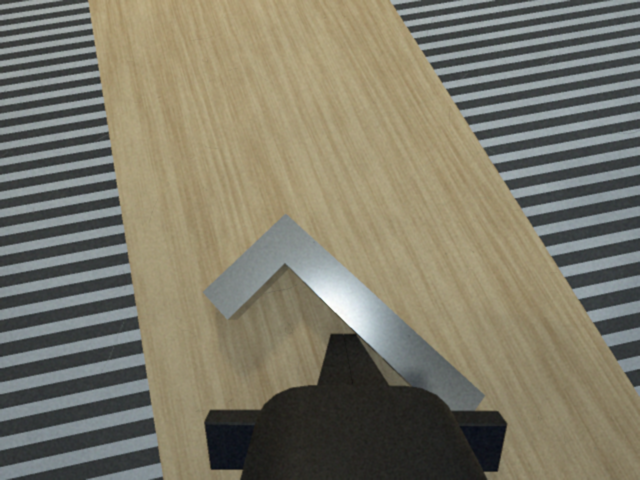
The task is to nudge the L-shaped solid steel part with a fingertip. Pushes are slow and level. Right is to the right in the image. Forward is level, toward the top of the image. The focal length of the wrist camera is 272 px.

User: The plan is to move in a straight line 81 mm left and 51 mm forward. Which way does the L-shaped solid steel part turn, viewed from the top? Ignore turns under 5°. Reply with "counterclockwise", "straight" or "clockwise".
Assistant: clockwise

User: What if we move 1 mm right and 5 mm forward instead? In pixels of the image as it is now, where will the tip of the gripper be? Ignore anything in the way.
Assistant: (343, 338)
